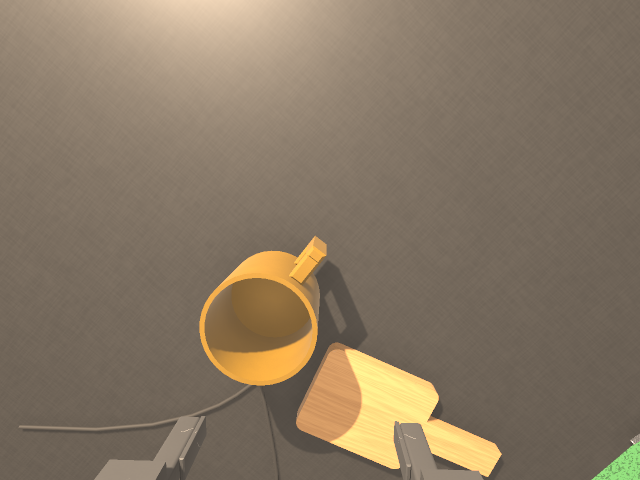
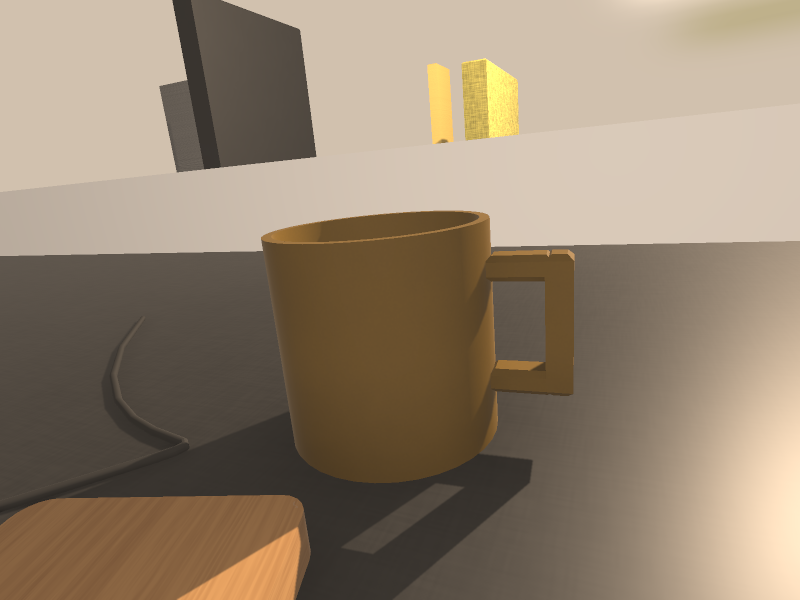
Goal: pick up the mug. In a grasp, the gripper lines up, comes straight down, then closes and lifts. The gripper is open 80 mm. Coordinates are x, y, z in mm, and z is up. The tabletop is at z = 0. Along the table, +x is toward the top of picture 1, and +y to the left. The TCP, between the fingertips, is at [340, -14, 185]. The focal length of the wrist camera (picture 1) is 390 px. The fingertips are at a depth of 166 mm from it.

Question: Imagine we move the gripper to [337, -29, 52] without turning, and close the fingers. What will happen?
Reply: It's held firmly, and lifts cleanly.

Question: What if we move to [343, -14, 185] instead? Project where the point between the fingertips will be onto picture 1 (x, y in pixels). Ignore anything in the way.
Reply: [299, 421]

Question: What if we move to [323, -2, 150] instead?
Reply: [283, 413]

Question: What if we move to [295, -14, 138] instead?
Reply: [306, 447]

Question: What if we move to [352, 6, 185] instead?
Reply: [253, 400]

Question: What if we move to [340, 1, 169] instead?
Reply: [272, 405]
